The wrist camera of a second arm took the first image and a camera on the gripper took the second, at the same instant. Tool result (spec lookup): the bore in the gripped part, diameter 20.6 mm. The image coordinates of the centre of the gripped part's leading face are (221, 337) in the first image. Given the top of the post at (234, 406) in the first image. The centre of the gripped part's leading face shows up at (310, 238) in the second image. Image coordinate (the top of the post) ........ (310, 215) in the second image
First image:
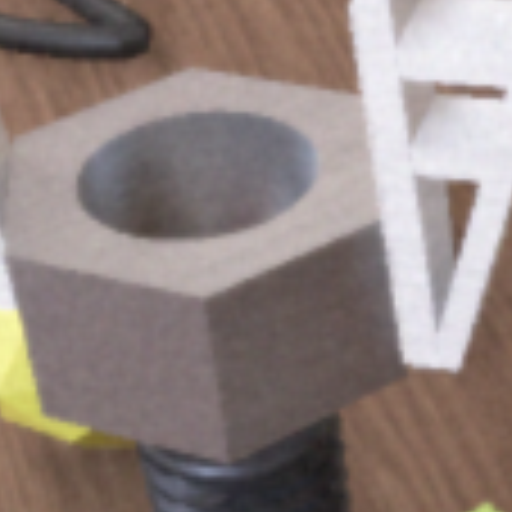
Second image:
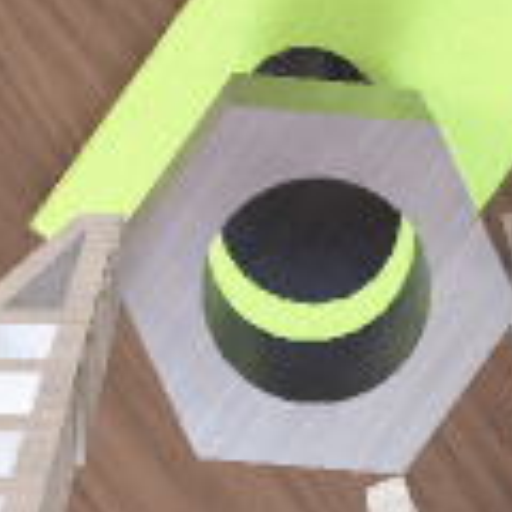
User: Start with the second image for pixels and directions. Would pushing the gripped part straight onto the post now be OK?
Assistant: Yes. It's lined up and straight, so slide it straight on.
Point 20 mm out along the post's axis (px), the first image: (203, 223)
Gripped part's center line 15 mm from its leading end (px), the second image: (316, 284)
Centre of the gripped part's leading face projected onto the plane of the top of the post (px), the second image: (310, 217)
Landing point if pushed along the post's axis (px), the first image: (233, 408)
